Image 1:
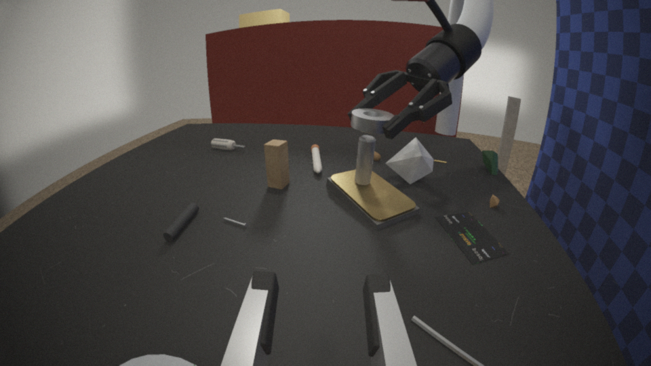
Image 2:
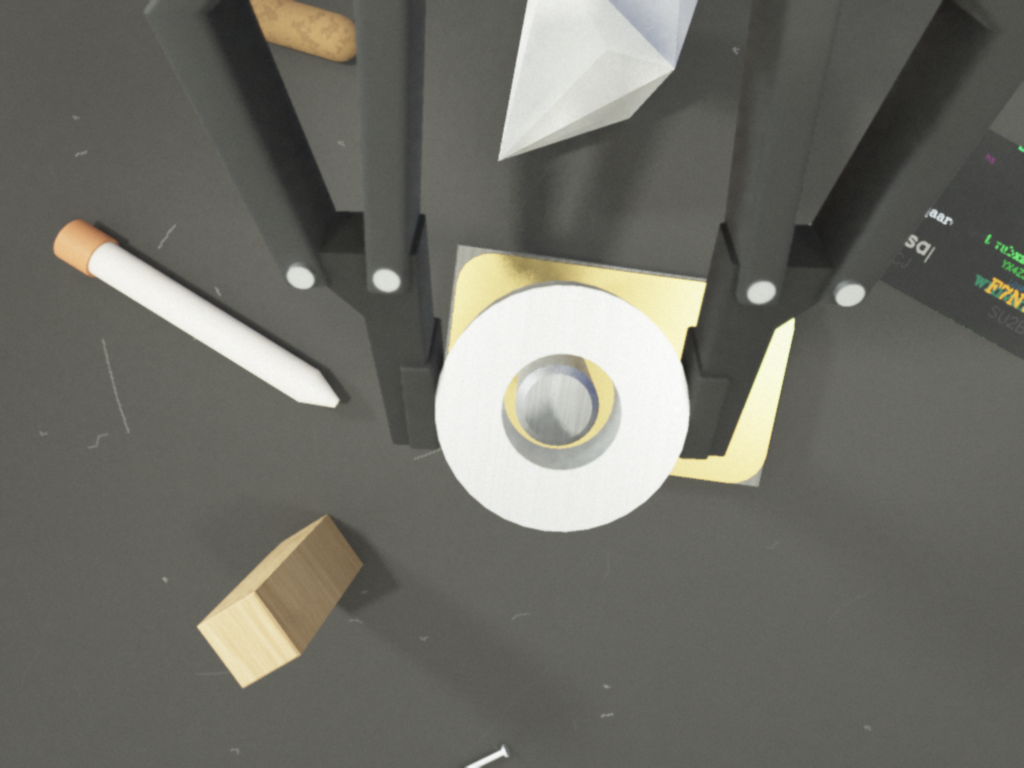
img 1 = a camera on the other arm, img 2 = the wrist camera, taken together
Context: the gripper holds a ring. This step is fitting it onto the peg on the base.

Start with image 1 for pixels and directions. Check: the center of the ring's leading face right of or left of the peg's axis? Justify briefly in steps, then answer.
Leading end at (372, 126), peg at (367, 137)
Gap along the axis ≈ 13.1 mm
Pushed straight on, it lands at (370, 136)
Its miss has a component of 3.2 px right
Scale that way ≈ 0.82 px/mm
Offset = 3.2 / 0.82 = 3.9 mm
Answer: Right

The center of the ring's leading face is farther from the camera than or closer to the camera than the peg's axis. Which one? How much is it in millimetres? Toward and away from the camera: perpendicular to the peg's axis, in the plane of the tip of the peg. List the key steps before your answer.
Image 1: leading end at (372, 126), peg at (367, 137)
Image 2: leading end at (558, 395), peg at (557, 407)
Let g be the gap along the axis, d the offset away from image 1's camera, and s the offset to the right in image 1
s ≈ 4.0 mm
In image 1 it looks 13.9 mm out along the axis: 0.94 g + 0.34 d = 13.9
In image 2 it looks -2.7 mm out along the axis: 0.24 g - 0.8 d - 0.55 s = -2.7
Solving: g = 13.1 mm, d = 4.6 mm
Answer: 4.6 mm farther
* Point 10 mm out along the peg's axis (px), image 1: (368, 129)
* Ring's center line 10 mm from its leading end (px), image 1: (372, 118)
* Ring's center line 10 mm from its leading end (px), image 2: (560, 406)
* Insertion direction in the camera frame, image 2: [0.03, -0.21, 0.98]
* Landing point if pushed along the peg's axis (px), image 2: (556, 383)
